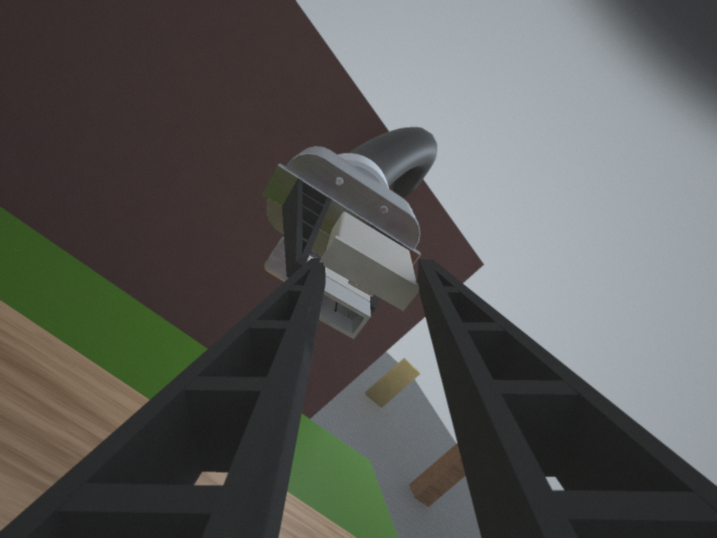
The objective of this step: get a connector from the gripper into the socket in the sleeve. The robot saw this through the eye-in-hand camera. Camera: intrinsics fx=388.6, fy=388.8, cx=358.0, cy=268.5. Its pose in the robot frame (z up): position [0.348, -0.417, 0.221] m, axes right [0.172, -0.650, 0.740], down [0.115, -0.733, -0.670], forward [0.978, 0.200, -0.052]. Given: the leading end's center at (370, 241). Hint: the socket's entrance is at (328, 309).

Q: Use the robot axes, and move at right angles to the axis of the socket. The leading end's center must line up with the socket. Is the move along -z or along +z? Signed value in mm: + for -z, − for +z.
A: 30

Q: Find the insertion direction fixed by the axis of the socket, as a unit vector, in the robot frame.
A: [0.86, 0.46, 0.22]

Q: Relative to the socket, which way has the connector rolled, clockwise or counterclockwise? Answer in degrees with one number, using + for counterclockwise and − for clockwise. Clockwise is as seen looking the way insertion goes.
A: 1

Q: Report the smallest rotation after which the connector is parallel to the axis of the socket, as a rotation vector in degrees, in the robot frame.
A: [-1, 2, -1]

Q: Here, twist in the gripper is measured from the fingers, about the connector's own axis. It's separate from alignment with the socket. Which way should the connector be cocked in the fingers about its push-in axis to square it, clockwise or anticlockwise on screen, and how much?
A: anticlockwise, 32°

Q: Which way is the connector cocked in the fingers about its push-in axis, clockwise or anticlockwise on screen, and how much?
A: clockwise, 32°

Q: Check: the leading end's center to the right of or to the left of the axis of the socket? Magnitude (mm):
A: right, 13 mm

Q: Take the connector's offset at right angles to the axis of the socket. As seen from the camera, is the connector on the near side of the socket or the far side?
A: near

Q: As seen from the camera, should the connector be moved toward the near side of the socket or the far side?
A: far

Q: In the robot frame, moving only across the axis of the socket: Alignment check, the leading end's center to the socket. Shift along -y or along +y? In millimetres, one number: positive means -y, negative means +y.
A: 7

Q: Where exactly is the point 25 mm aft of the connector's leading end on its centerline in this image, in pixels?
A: (370, 272)

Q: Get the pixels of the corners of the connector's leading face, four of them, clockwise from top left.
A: (343, 210), (410, 251), (396, 269), (330, 230)

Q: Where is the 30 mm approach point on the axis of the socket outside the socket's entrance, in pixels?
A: (320, 355)

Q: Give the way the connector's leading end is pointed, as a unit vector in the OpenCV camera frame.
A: [0.03, -0.43, 0.90]

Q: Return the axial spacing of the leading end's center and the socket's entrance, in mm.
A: 3 mm

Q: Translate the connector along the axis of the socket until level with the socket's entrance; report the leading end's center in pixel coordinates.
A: (370, 238)

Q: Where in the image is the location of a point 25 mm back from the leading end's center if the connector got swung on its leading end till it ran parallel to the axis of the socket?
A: (372, 269)
